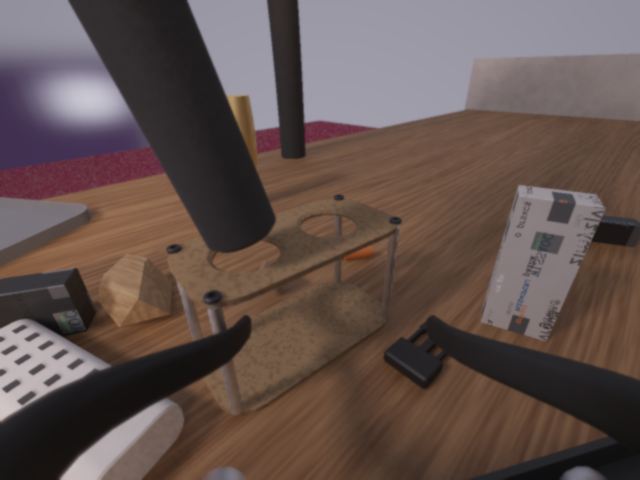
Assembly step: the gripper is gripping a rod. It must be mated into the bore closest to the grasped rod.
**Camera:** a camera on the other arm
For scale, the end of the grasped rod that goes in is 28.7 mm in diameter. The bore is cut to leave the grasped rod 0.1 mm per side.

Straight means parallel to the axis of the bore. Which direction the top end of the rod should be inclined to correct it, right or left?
It should be inclined to the right.

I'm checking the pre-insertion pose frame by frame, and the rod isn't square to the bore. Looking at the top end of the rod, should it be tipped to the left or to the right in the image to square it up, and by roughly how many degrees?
To the right, about 15.7°

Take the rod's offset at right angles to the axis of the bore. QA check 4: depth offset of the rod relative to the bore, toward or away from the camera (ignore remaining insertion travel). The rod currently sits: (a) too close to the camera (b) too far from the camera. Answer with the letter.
a

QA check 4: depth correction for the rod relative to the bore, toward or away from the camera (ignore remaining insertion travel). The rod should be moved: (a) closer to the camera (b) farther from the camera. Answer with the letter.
b
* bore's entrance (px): [246, 251]
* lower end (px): [243, 234]
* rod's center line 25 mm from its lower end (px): [215, 176]
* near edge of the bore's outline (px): [249, 269]
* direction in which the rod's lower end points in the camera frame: [0.28, 0.82, 0.50]
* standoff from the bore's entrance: 12 mm
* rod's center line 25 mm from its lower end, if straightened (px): [234, 172]
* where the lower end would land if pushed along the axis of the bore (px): [247, 259]
